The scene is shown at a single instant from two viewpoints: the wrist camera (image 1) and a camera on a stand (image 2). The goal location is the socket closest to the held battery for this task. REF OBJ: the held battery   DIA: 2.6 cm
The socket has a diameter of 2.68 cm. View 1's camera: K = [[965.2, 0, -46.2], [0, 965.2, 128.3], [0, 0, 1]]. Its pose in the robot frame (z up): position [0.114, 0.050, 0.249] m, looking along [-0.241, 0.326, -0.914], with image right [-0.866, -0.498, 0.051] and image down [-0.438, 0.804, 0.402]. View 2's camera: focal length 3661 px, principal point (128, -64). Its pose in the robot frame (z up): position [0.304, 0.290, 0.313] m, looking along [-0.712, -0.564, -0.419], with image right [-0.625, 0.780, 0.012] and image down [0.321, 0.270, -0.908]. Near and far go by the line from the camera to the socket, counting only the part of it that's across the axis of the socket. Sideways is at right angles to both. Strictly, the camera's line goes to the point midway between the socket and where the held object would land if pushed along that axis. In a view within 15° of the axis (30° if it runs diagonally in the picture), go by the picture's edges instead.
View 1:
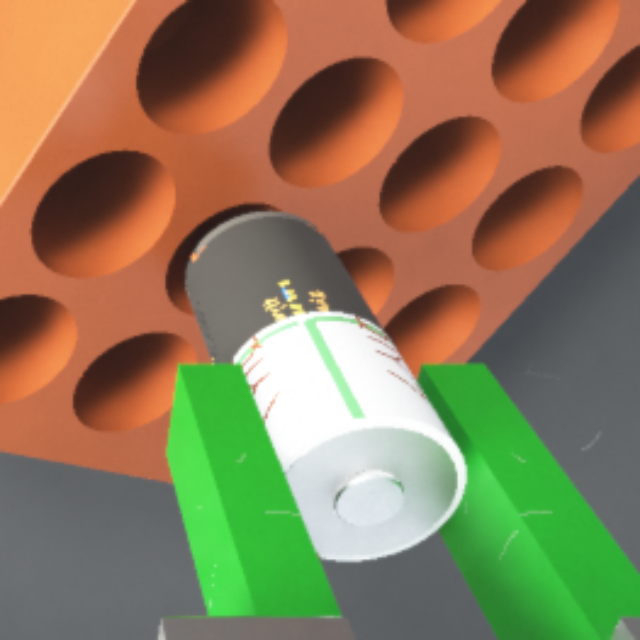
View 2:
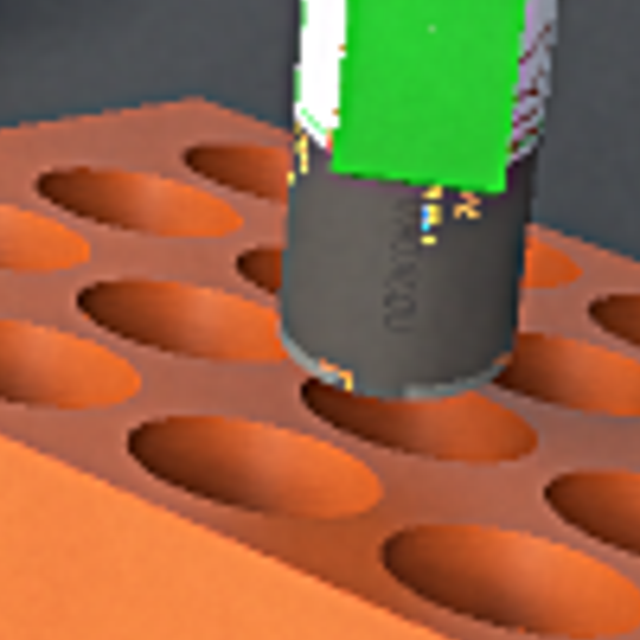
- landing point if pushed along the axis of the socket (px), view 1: (233, 243)
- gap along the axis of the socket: 8.6 mm
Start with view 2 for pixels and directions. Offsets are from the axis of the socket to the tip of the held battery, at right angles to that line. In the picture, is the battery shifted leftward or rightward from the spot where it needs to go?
It's shifted leftward.
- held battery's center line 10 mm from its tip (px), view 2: (403, 257)
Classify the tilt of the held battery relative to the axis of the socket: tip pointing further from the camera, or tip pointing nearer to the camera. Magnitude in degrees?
17° further
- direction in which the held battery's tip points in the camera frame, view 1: [0.00, -0.45, 0.89]
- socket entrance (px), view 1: (230, 261)
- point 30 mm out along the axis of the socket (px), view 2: (475, 155)
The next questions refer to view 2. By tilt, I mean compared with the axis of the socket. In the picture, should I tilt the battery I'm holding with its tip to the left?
Yes
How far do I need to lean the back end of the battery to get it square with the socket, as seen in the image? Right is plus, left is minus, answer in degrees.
5°
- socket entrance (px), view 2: (419, 415)
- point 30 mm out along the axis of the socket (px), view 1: (327, 376)
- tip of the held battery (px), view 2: (395, 334)
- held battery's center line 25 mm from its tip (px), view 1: (304, 366)
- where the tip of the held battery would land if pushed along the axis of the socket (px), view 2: (379, 407)
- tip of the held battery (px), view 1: (258, 272)
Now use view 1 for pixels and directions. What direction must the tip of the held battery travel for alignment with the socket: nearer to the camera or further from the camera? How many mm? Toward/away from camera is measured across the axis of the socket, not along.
3.6 mm further
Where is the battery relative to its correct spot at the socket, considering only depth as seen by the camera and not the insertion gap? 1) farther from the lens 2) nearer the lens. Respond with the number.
2
